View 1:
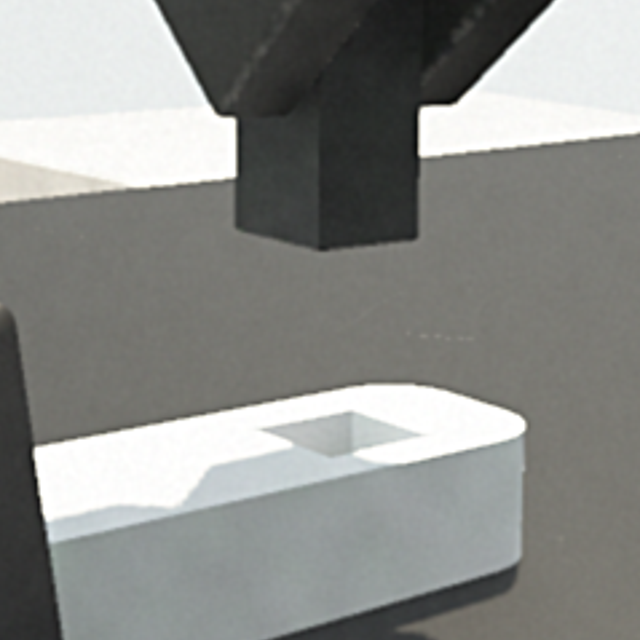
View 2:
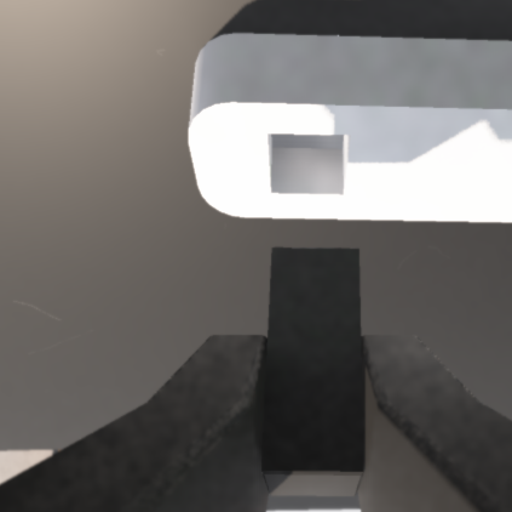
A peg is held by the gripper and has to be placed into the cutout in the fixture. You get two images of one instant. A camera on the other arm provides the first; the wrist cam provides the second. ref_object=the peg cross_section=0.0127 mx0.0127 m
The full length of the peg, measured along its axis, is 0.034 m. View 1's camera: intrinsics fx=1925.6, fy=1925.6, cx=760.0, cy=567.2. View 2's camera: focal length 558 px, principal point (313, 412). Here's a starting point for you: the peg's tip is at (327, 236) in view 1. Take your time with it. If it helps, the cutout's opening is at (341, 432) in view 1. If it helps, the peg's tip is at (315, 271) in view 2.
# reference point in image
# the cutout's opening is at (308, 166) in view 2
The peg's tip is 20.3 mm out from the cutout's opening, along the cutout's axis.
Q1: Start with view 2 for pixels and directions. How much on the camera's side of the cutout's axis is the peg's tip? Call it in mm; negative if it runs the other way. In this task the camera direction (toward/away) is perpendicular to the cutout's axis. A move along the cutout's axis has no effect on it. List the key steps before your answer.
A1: View 2: tip at (315, 271), cutout at (308, 166)
View 1: tip at (327, 236), cutout at (341, 432)
Let g be the gap along the axis, d the offset away from view 2's camera, and s the offset to the right in view 2
s ≈ 1.1 mm
In view 2 it looks 15.0 mm out along the axis: 0.71 g + 0.7 d - 0.01 s = 15.0
In view 1 it looks 19.5 mm out along the axis: 0.96 g + 0.21 d - 0.18 s = 19.5
Solving: g = 20.3 mm, d = 0.8 mm
Answer: -0.8
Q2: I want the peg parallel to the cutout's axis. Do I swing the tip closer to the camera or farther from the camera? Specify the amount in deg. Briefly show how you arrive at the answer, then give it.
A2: If it were straight, the peg would be seen about 55° from end-on
It's seen about 55° from end-on
Its tail end leans 55 - 55 = 0°
Answer: 0°
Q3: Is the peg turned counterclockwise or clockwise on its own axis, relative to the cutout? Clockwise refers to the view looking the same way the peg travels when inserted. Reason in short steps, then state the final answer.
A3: Across its tip, its midline runs from (274, 271) to (356, 272)
Matched to the cutout, that would run from (274, 270) to (356, 273)
So it's rolled about 2° counterclockwise
Answer: Counterclockwise
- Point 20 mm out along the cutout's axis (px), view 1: (340, 240)
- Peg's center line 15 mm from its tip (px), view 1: (328, 82)
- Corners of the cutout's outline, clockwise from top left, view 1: (250, 428), (351, 408), (432, 435), (331, 458)
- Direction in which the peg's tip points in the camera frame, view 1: [-0.08, 0.94, 0.33]
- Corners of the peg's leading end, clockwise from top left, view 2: (271, 245), (359, 246), (353, 294), (277, 294)
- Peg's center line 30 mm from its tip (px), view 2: (312, 458)
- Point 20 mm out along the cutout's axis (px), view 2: (308, 267)
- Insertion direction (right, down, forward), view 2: [0.00, -0.94, 0.35]
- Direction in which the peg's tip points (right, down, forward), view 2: [0.01, -0.93, 0.36]
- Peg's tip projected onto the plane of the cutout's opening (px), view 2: (314, 169)
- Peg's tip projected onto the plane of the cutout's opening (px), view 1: (328, 432)
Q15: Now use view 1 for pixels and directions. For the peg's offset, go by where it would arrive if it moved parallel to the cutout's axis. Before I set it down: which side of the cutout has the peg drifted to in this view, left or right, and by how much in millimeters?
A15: Left, 1.3 millimeters
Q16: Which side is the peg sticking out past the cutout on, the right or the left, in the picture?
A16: left
